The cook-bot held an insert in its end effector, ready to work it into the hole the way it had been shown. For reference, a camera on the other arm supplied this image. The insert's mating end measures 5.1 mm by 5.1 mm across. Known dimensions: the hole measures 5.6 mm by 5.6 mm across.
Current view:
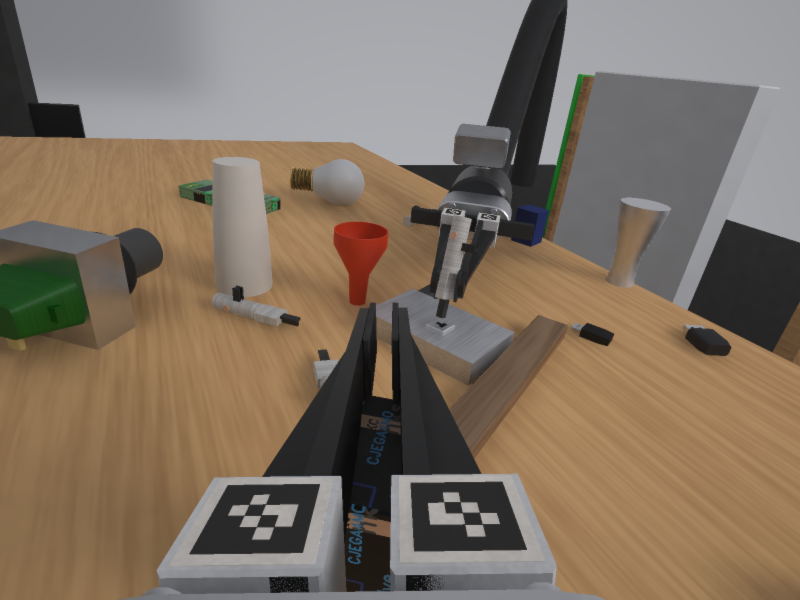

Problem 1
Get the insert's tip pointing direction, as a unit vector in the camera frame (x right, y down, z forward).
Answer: [-0.21, 0.97, 0.13]
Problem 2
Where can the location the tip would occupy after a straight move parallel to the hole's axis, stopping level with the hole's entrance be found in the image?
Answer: (439, 322)
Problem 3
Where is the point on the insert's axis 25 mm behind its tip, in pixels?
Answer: (449, 277)
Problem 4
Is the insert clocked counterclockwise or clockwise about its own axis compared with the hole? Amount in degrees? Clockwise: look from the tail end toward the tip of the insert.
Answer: Can't tell exactly from this view: probably between 31° clockwise and 25° counterclockwise. A closer look or another angle would help.
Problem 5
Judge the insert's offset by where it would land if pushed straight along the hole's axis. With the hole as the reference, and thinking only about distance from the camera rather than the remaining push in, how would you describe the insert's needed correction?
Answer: Closer to the camera
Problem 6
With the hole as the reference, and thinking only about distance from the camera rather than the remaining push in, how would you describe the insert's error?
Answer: Further from the camera than the target
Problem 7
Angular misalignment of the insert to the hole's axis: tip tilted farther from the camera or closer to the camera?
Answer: Closer
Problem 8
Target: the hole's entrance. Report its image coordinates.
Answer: (440, 324)
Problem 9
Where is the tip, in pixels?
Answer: (439, 317)
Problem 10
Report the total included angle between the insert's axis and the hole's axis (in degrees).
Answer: 21
